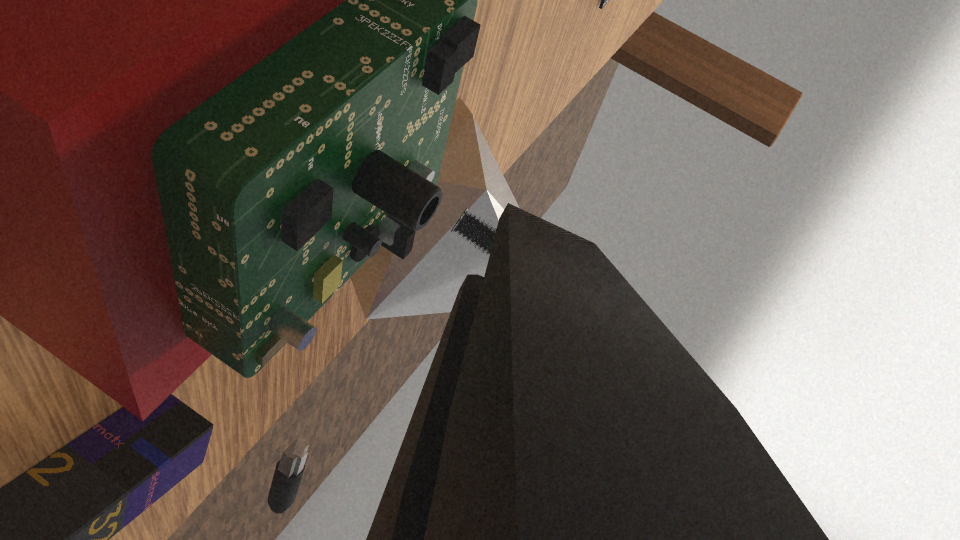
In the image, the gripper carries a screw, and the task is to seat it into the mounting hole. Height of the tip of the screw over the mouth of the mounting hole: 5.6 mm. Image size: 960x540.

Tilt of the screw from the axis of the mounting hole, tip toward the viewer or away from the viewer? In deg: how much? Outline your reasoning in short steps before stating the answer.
If it were straight, the screw would be seen about 76° from end-on
It's seen about 90° from end-on
Its tail end leans 90 - 76 = 14° away from the viewer, so its tip points toward the viewer
=> toward, 14°
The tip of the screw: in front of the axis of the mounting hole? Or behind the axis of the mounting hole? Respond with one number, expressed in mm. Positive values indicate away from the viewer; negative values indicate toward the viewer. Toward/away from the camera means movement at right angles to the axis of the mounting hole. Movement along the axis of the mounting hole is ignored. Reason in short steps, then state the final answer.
Tip at [458, 219], mounting hole at [429, 210]
Gap along the axis ≈ 5.6 mm
Pushed straight in, it lands at [430, 202]
Its miss has a component of 3.5 px toward the viewer
Scale that way ≈ 1.64 px/mm
Offset = 3.5 / 1.64 = 2.1 mm
=> -2.1
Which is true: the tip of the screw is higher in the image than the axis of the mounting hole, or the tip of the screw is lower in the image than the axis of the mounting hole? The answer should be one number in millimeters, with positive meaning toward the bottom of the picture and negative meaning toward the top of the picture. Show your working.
Tip at [458, 219], mounting hole at [429, 210]
Gap along the axis ≈ 5.6 mm
Pushed straight in, it lands at [430, 202]
Its miss has a component of 7.9 px toward the top of the picture
Scale that way ≈ 6.04 px/mm
Offset = 7.9 / 6.04 = 1.3 mm
=> -1.3
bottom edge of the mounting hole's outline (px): [420, 224]
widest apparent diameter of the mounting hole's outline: 33 px
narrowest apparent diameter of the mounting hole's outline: 9 px
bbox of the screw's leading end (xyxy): [450, 207, 466, 231]
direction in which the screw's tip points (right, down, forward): [-0.83, -0.55, -0.06]
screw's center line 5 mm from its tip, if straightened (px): [483, 235]
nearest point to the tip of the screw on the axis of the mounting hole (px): [456, 228]
